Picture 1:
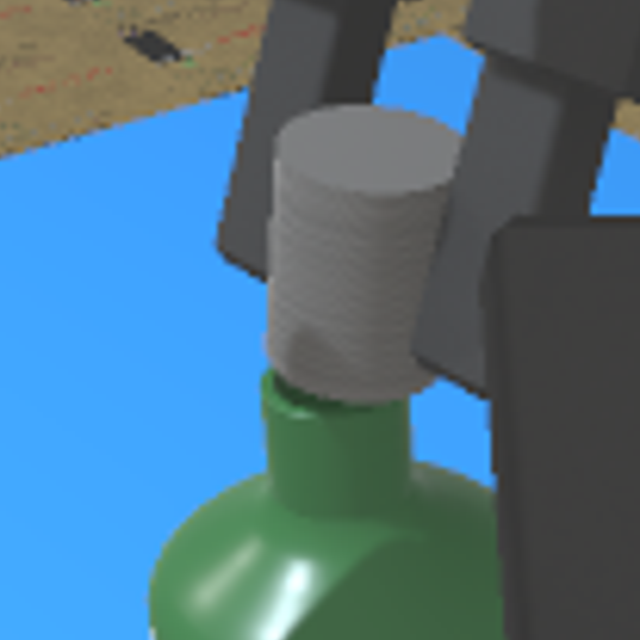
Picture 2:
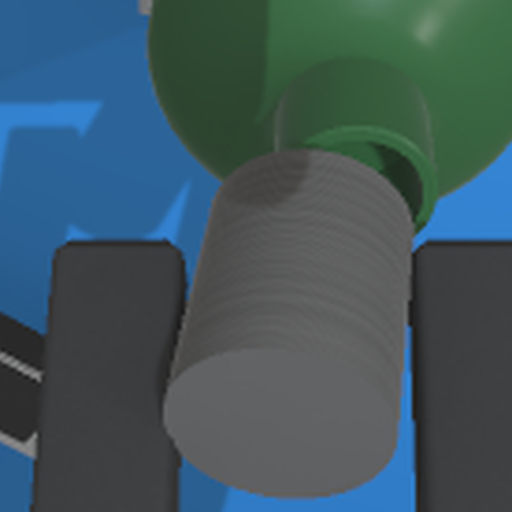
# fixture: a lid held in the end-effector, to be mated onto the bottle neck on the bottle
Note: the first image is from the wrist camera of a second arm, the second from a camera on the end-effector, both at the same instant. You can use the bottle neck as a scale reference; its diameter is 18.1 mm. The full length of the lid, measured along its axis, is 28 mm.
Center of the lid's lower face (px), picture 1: x=356, y=353
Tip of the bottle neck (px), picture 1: x=333, y=377
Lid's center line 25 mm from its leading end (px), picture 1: x=371, y=168
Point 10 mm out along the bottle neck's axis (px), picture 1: x=327, y=306
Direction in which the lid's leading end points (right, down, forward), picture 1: [-0.03, 0.88, 0.47]
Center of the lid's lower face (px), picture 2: x=311, y=227
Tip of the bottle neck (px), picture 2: x=356, y=196
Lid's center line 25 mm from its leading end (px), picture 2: x=283, y=406
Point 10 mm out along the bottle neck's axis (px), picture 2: x=359, y=253
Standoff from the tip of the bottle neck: 5.6 mm
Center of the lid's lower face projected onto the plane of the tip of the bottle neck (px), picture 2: x=311, y=196
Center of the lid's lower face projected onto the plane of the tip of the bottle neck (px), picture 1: x=359, y=392
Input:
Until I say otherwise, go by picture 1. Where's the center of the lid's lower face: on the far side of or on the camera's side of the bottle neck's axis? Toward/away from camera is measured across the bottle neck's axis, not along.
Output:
Camera's side
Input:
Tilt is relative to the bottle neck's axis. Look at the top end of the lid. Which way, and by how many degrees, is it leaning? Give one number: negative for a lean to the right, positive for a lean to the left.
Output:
-7°
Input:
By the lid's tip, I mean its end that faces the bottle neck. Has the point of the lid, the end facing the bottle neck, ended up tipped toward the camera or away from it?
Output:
Away from it
